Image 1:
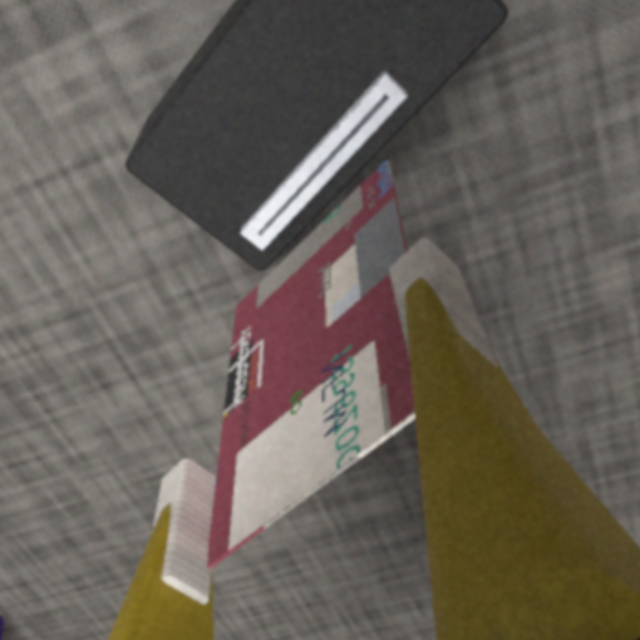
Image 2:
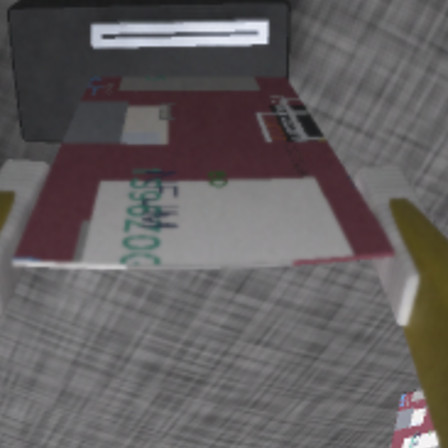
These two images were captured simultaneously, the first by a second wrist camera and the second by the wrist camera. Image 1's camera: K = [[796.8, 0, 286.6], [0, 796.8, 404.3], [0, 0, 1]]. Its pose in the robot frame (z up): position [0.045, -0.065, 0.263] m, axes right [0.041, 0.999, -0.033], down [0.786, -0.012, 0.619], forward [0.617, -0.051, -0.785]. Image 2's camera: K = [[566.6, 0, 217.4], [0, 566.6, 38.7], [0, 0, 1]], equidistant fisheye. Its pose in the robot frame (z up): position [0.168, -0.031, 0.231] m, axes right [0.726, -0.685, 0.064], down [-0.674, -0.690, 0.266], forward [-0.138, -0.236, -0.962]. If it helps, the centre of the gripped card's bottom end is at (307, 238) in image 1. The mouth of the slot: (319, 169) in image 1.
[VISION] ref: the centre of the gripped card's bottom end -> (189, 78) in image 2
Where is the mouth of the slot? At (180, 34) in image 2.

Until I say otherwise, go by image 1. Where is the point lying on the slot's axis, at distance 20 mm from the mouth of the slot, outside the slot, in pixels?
(319, 198)

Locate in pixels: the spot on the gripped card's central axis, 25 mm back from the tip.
(308, 292)

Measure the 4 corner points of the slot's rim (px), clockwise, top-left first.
(383, 95), (388, 99), (262, 235), (257, 231)

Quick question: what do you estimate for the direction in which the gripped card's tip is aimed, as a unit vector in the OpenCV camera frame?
[0.01, -0.64, 0.76]

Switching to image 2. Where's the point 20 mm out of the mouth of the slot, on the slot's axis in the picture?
(180, 51)

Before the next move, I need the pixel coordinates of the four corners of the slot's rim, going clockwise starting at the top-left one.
(102, 34), (257, 30), (257, 35), (103, 38)

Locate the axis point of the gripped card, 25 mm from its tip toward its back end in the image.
(192, 110)

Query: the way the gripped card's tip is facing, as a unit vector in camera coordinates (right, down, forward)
[-0.08, -0.23, 0.97]

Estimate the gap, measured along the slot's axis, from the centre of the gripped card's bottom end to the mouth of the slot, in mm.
41.6

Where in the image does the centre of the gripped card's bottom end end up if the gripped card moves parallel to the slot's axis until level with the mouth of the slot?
(187, 38)

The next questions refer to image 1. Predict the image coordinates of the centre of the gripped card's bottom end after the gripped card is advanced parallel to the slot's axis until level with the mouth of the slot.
(309, 172)

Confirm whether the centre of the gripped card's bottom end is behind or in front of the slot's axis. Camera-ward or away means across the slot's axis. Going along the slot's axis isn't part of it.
behind

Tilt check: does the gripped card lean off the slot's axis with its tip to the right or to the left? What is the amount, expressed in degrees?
1.0° left

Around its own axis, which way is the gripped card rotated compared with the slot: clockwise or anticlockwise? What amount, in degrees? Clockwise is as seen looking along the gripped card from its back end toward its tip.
1.5° clockwise

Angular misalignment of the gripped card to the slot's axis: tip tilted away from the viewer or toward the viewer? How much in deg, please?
1.9° toward

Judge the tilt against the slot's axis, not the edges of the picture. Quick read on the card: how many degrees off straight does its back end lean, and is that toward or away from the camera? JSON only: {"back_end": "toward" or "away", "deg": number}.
{"back_end": "away", "deg": 1.9}

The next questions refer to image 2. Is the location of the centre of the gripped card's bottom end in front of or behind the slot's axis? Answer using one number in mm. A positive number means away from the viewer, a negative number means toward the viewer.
1.5
